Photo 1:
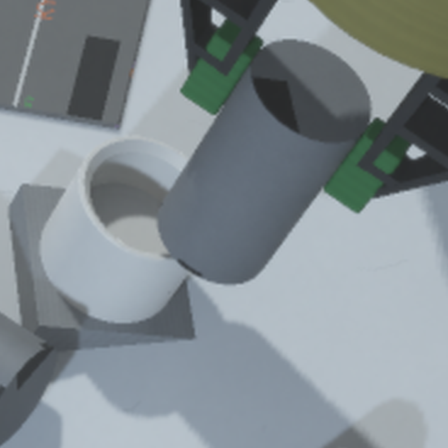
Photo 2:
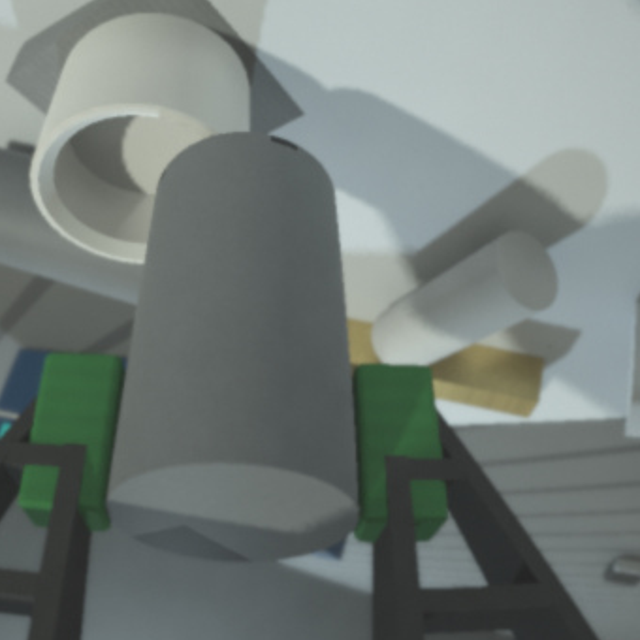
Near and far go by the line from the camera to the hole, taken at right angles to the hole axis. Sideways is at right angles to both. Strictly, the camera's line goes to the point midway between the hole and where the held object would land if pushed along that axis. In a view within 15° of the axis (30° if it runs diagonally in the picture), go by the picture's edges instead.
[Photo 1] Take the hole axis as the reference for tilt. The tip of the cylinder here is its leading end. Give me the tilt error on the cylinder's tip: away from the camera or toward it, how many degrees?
Toward the camera, 3.0°

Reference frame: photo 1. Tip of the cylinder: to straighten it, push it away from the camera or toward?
Away

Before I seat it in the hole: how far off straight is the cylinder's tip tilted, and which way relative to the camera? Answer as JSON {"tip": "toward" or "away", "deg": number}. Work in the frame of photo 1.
{"tip": "toward", "deg": 3.0}

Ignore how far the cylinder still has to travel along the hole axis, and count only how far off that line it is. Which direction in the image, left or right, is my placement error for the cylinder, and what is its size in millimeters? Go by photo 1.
Right, 16.2 mm
